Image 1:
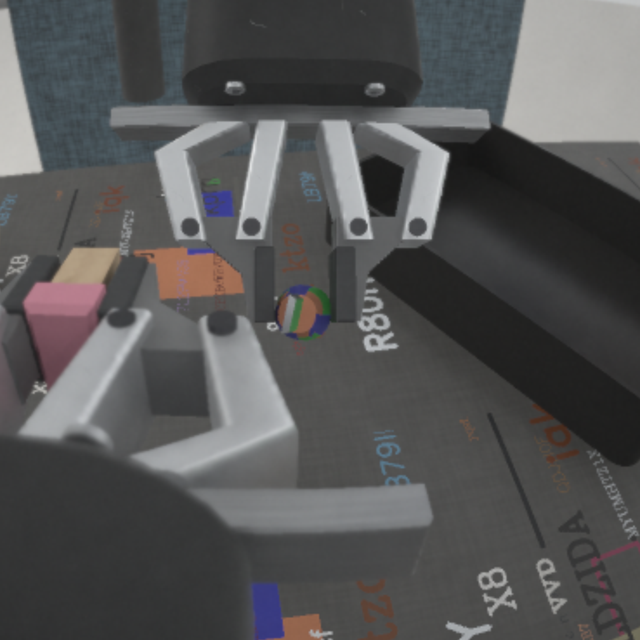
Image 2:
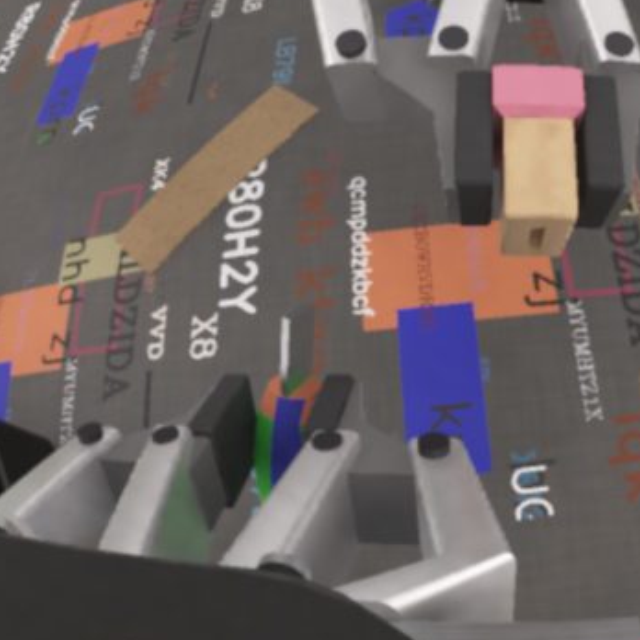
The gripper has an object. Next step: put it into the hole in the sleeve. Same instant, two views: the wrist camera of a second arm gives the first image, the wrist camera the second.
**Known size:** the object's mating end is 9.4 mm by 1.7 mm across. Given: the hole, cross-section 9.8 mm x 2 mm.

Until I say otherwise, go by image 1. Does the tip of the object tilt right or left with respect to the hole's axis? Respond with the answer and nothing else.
Left

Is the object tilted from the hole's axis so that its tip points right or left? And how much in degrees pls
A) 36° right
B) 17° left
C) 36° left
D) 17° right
B

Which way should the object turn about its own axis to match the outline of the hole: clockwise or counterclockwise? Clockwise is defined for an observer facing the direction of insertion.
Clockwise

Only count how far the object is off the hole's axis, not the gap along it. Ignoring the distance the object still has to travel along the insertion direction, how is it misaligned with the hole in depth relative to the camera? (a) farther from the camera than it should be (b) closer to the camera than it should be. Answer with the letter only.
a

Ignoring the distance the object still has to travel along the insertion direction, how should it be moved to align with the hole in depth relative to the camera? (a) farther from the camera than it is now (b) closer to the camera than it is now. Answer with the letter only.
b

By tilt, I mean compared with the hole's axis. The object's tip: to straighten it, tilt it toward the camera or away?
Away, by 30°.

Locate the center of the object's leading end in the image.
(288, 315)

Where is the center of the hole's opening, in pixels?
(102, 285)

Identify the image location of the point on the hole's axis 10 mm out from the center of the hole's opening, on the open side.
(114, 261)

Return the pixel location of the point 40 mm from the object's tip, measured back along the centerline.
(308, 311)

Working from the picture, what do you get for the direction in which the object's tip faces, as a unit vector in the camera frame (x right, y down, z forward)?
[-0.15, -0.13, -0.98]

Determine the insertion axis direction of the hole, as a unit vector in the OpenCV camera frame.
[0.02, 0.43, -0.91]

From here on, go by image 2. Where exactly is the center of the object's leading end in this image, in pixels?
(298, 310)

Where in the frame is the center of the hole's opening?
(535, 238)

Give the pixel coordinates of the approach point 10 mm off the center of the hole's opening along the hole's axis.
(536, 306)

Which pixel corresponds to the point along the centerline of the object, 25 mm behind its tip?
(294, 437)

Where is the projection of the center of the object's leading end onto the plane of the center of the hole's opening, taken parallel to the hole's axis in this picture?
(301, 265)

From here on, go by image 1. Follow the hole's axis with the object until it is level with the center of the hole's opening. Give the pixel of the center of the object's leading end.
(289, 336)

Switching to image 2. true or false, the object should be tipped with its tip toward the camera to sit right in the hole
false
